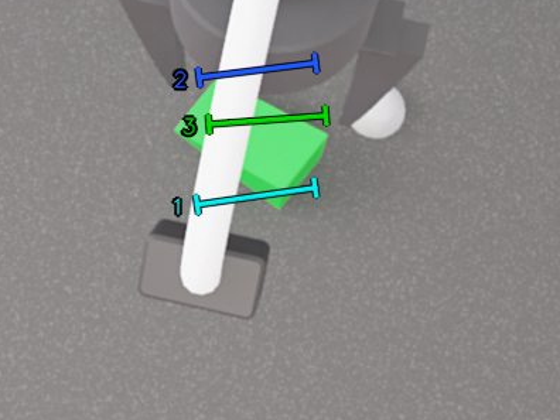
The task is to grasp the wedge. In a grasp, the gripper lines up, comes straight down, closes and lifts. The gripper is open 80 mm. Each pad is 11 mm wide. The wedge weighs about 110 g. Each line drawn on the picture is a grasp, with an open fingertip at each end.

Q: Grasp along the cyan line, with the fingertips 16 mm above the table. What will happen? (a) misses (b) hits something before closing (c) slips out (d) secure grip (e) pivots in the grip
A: c
